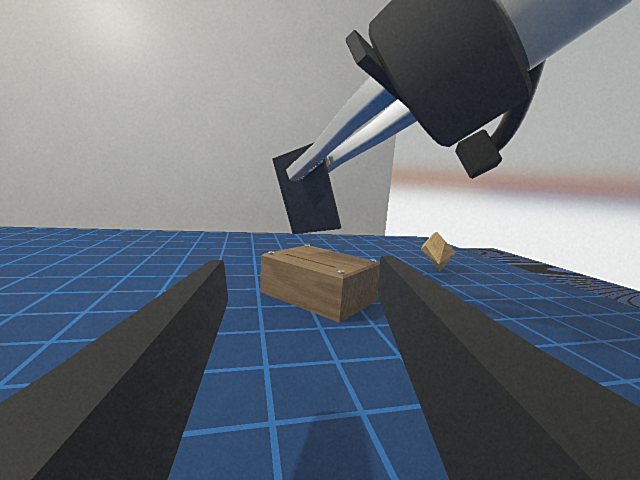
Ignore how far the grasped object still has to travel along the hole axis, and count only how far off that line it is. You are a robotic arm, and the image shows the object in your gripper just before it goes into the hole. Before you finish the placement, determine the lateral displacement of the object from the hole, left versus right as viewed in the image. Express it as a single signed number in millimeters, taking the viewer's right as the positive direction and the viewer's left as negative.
+3.0 mm

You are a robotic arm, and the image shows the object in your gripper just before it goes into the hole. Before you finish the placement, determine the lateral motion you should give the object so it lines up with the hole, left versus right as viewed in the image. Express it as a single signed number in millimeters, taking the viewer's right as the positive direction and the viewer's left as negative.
-3.0 mm

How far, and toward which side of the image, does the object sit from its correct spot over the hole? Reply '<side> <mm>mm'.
right 3.0mm

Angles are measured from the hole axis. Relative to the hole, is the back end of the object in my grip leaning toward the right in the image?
No
